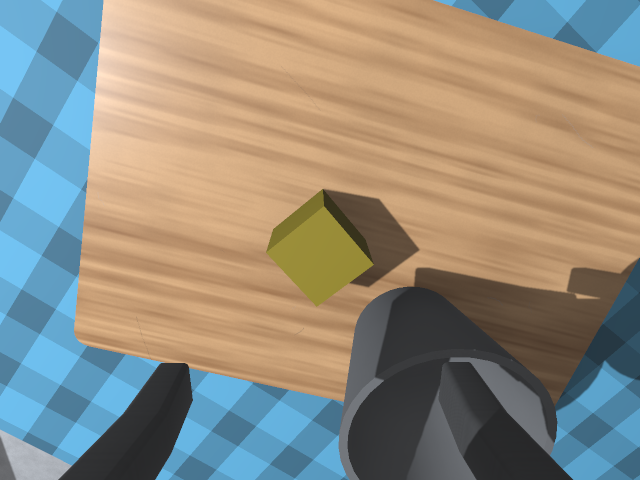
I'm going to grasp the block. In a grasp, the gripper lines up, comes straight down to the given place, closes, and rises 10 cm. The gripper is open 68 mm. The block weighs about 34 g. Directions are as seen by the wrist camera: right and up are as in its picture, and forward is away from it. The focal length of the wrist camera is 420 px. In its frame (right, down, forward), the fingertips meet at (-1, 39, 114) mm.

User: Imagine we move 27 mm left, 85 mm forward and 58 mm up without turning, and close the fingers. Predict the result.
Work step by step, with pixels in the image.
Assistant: Open fingertips: (188, 199) and (331, 199)
Their height above the table: 9 mm
Way in: a finger hits the block at (333, 224).
Answer: A finger hits the block on the way in.

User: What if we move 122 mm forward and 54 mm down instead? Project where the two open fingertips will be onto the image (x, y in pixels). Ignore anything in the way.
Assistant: (257, 404) and (378, 404)

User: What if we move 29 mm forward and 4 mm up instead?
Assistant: (217, 343) and (416, 343)
